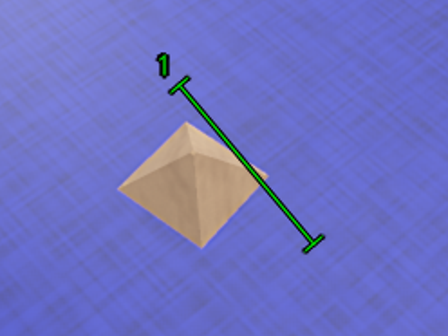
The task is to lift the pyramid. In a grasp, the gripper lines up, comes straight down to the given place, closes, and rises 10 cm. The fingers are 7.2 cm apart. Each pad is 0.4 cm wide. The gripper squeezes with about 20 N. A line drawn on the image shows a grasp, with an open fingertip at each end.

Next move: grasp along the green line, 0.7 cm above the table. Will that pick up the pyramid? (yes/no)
no
